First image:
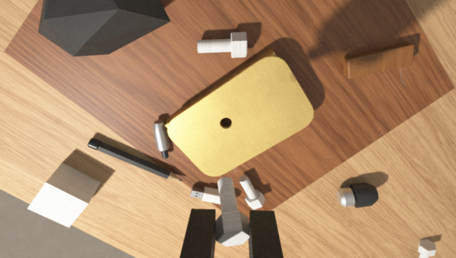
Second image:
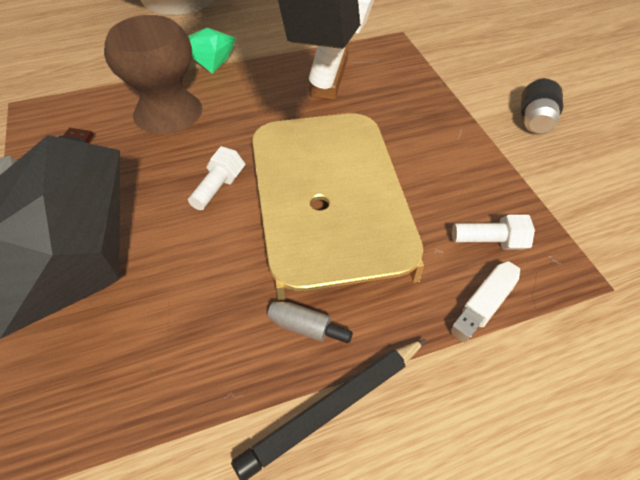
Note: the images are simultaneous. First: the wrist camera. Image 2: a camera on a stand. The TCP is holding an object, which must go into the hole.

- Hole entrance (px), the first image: (226, 123)
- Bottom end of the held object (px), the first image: (225, 181)
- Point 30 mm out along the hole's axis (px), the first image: (227, 143)
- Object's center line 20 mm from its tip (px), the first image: (229, 212)
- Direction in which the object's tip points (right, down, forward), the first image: [-0.13, -0.69, 0.72]
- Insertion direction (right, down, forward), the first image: [-0.03, -0.49, 0.87]
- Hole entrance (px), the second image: (319, 202)
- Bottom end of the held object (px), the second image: (321, 80)
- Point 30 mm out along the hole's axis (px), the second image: (319, 155)
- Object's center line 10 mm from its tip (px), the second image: (328, 56)
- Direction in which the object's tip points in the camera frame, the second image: [-0.28, 0.57, 0.77]
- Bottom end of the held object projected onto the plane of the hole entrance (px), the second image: (321, 207)
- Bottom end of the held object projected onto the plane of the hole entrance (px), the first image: (223, 125)

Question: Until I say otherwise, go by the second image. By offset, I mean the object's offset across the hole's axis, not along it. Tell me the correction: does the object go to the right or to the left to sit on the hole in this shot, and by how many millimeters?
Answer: To the left, 0.8 millimeters

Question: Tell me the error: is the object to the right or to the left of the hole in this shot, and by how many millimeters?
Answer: To the right, 0.8 millimeters

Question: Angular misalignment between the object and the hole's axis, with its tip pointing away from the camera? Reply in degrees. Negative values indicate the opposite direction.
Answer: 1

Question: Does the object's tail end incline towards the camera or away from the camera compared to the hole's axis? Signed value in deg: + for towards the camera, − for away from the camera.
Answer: 1

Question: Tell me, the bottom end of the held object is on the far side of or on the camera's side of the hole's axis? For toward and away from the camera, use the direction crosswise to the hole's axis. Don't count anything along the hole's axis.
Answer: Camera's side

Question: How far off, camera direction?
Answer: 2.9 mm too close to the camera.

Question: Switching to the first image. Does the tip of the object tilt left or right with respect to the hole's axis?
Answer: Left

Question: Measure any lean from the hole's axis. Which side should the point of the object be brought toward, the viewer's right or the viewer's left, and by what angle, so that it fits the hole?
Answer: The viewer's right, 5°
